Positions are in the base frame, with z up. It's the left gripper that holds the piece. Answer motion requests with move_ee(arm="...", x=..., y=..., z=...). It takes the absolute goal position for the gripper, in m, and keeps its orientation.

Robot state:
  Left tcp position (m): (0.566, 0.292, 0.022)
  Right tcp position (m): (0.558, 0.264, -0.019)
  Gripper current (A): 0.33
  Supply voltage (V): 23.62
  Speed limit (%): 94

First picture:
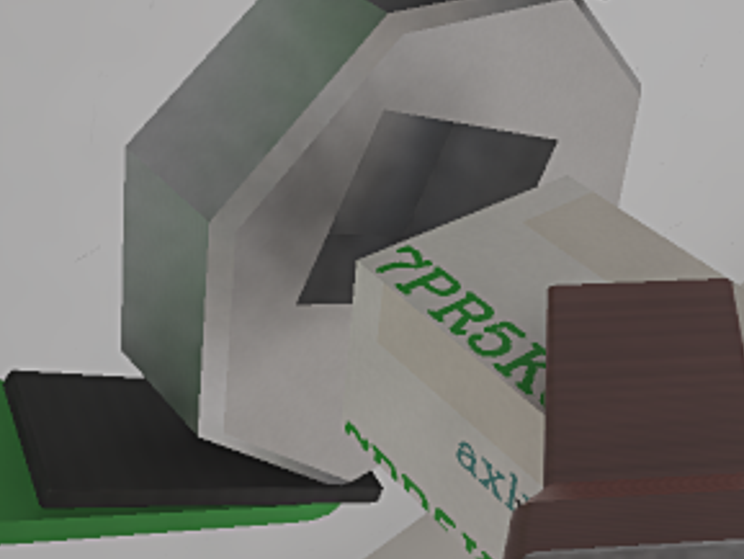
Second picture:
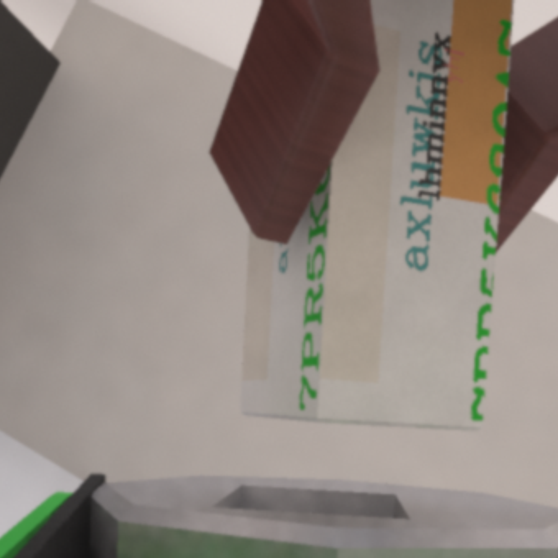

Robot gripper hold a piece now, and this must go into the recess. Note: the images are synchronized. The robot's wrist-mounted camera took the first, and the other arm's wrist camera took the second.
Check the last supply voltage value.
23.62 V

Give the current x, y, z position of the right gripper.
(0.558, 0.264, -0.019)
